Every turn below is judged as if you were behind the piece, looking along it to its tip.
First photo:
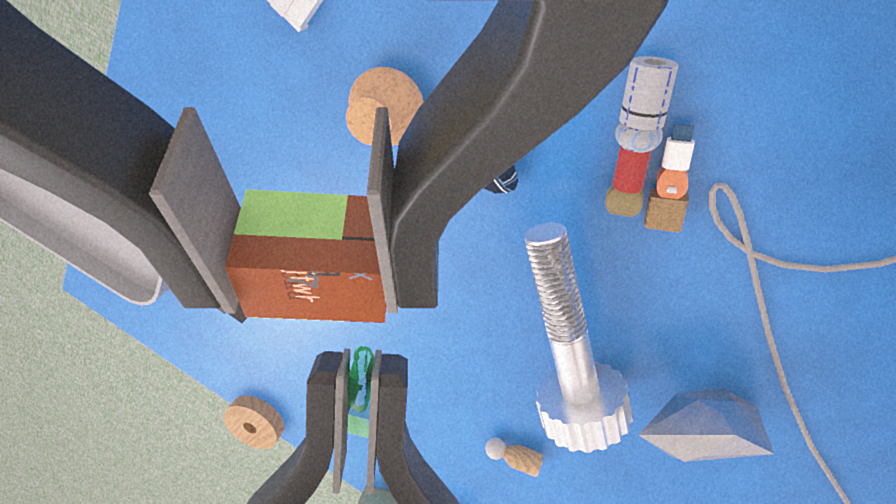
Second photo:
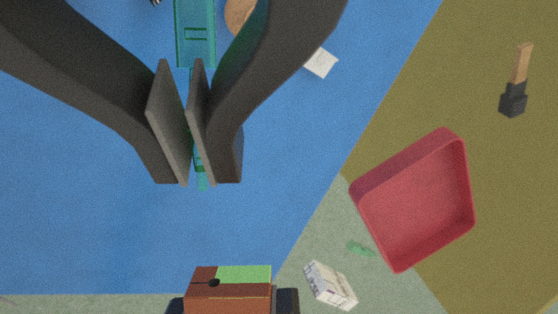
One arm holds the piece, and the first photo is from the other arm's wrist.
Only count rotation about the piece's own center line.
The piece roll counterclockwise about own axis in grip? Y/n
yes
